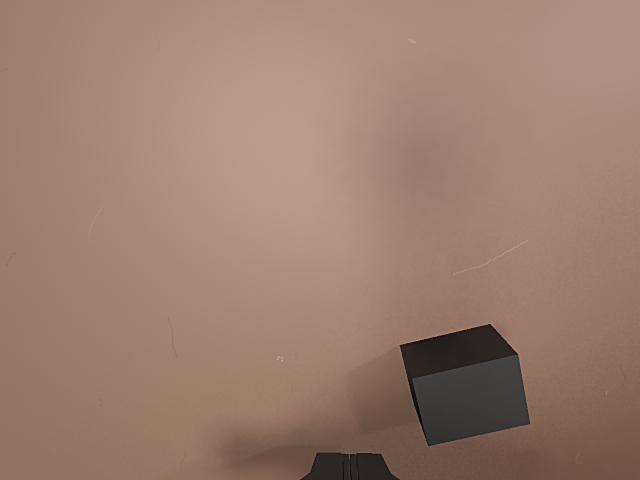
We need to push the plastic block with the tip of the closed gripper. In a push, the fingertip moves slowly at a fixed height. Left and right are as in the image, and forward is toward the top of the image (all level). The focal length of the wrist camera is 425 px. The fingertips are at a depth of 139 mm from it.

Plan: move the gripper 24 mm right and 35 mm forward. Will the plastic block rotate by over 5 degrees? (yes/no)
yes

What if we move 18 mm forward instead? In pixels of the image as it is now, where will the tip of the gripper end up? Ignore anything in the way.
(349, 418)
